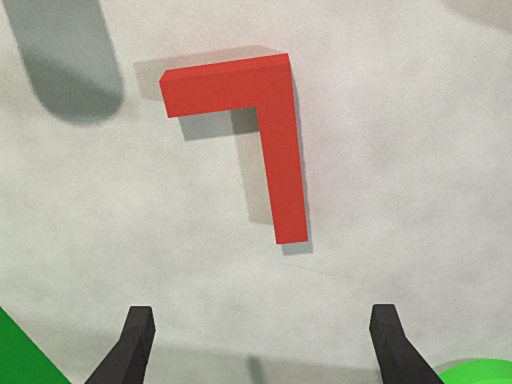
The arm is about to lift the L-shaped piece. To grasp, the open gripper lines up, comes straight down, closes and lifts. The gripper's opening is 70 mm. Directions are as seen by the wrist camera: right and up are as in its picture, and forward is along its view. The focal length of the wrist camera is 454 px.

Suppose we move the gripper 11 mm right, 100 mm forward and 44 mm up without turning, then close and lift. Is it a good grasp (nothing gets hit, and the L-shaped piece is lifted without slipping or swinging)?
Yes.

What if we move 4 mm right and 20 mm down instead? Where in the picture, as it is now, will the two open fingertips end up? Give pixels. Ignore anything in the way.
(165, 380) and (381, 378)

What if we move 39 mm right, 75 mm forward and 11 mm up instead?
(267, 252) and (410, 251)
